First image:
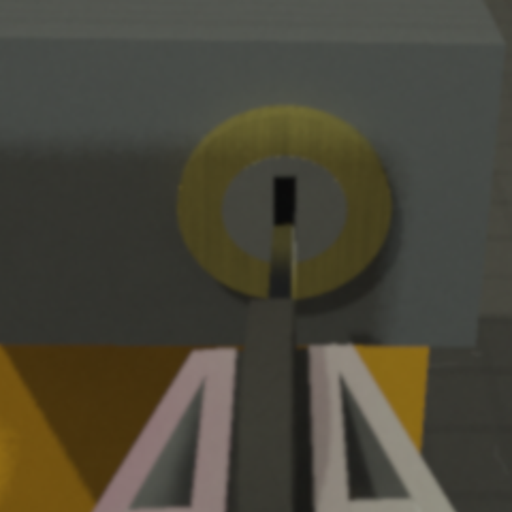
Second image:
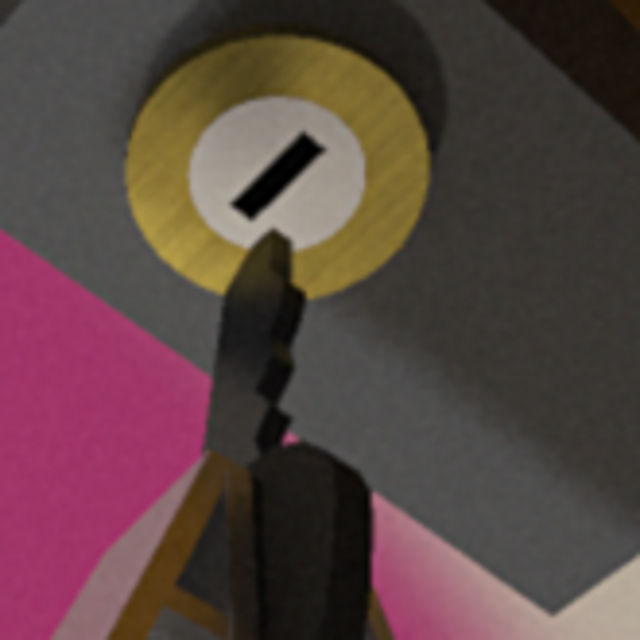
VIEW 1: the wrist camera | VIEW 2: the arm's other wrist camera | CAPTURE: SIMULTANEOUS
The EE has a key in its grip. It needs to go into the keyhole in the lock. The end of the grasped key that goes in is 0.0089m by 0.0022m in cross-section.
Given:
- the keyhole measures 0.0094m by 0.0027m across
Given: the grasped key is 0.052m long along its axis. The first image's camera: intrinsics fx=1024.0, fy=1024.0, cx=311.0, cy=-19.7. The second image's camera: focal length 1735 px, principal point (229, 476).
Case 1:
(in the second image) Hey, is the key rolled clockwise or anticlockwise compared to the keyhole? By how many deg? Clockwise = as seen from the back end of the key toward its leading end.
Anticlockwise, 3°
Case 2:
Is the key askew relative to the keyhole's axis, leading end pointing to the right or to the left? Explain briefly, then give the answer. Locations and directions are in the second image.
Leading end at (272, 243)
20 mm back along its center line: (251, 422)
If it were straight, that would be at (277, 394)
The difference has a component of 27.5 px to the left
At about 13.87 px/mm, that's 27.5 / 13.87 = 2.0 mm
Its back end leans asin(2.0 / 20) = 6° that way, so its leading end points to the right
=> Right
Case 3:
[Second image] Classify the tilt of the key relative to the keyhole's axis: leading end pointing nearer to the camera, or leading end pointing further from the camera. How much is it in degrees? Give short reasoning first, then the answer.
Leading end at (272, 243)
20 mm back along its center line: (251, 422)
If it were straight, that would be at (277, 394)
The difference has a component of 29.6 px further from the camera
At about 10.97 px/mm, that's 29.6 / 10.97 = 2.7 mm
Its back end leans asin(2.7 / 20) = 8° that way, so its leading end points nearer to the camera
=> Nearer, 8°
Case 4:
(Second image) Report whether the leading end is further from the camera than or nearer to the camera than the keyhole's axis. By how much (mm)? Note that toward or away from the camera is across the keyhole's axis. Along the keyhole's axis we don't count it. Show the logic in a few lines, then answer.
The second image: leading end at (272, 243), keyhole at (277, 177)
The first image: leading end at (285, 252), keyhole at (284, 210)
Let g be the gap along the axis, d the offset away from the second image's camera, and s the offset to the right in the second image
s ≈ -0.6 mm
In the second image it looks 5.2 mm out along the axis: 0.5 g + 0.86 d = 5.2
In the first image it looks 4.5 mm out along the axis: 0.54 g - 0.61 d + 0.58 s = 4.5
Solving: g = 9.5 mm, d = 0.5 mm
=> Further, 0.5 mm
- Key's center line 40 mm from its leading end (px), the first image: (274, 500)
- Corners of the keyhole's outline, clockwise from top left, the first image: (273, 176), (296, 176), (295, 244), (272, 244)
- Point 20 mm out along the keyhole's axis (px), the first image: (284, 320)
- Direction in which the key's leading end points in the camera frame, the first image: [-0.01, -0.18, 0.98]
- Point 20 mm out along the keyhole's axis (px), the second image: (282, 312)
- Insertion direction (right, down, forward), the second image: [0.00, -0.64, 0.77]
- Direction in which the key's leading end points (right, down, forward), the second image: [0.09, -0.74, 0.67]
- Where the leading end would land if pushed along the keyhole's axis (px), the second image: (270, 183)
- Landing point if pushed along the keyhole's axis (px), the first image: (285, 204)
